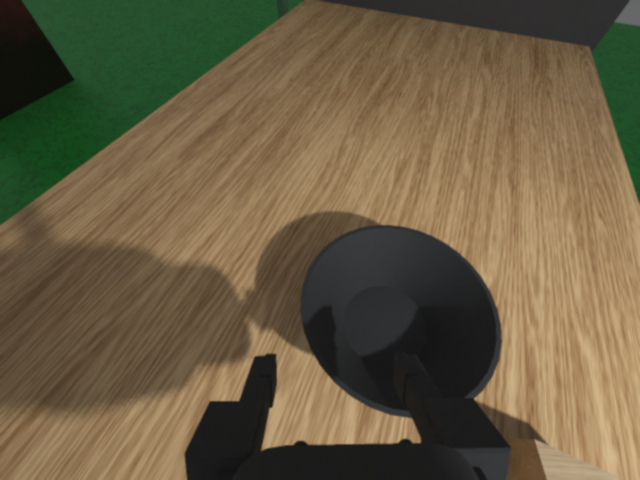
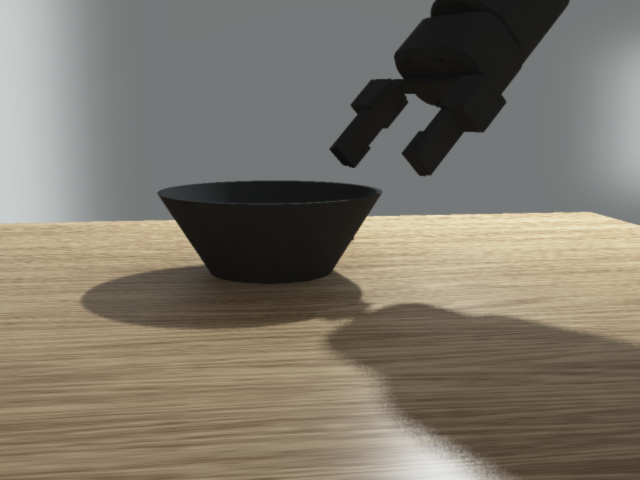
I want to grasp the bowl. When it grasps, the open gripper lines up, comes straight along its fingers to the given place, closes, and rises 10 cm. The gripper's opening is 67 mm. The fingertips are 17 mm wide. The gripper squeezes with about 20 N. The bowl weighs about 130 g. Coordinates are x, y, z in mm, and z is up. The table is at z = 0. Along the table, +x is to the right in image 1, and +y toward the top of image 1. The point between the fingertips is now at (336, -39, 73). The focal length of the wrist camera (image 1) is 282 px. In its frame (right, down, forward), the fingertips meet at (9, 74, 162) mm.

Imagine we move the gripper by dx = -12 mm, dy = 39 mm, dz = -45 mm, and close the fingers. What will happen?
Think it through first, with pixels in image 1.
Open fingertips: (271, 325) and (357, 324)
Their height above the table: 28 mm
Way in: clear.
The fingers overlap it by 43 mm from their tips.
Width at the pads: 22 mm
Once gripped, the pads press on it about 30° from head-on.
Weight: about 130 g
Center of mass: (389, 316)
That's more twist than the pads can resist.
Answer: It swings in the fingers, since they grip too far from its center of mass.
